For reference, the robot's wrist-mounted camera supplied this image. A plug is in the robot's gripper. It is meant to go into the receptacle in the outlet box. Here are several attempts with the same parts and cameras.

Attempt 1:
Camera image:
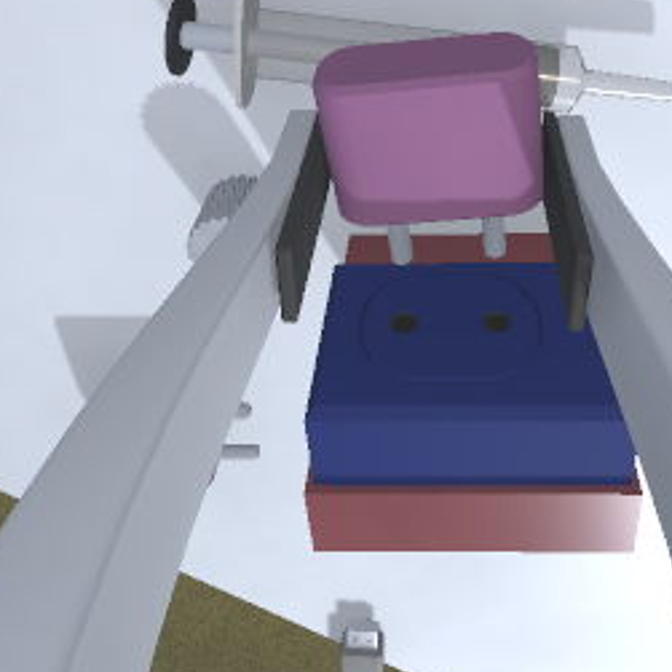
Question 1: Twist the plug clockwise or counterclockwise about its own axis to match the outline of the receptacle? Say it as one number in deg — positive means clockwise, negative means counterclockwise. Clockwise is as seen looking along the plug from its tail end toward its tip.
0
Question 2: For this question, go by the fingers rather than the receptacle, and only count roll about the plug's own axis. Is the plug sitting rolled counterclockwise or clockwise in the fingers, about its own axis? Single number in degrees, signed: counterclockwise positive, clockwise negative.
0
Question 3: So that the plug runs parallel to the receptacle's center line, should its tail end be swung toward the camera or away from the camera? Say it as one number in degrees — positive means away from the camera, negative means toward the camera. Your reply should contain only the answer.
1
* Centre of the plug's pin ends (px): (448, 255)

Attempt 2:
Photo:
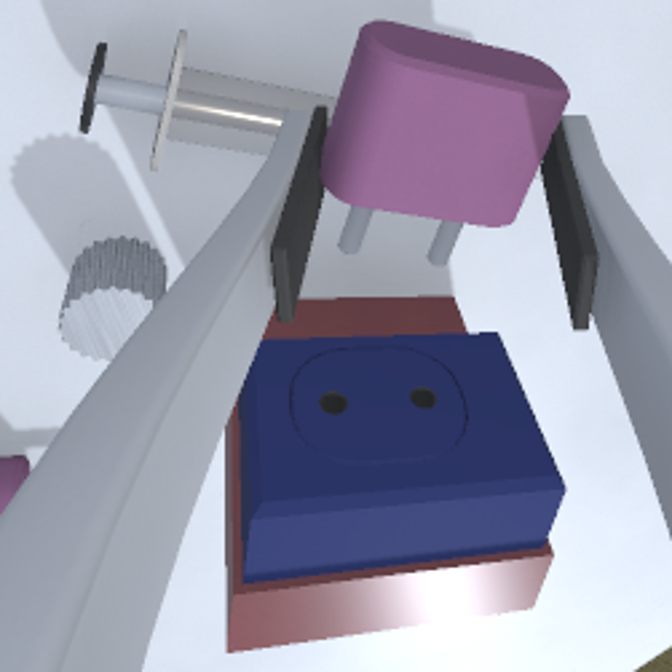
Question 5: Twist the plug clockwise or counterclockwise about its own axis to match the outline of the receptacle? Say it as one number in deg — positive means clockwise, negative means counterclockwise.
-1
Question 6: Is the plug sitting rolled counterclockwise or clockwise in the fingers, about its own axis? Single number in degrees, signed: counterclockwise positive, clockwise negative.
14
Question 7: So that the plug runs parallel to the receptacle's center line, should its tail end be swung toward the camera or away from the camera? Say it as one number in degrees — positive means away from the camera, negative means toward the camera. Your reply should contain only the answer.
-2
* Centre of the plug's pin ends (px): (392, 255)
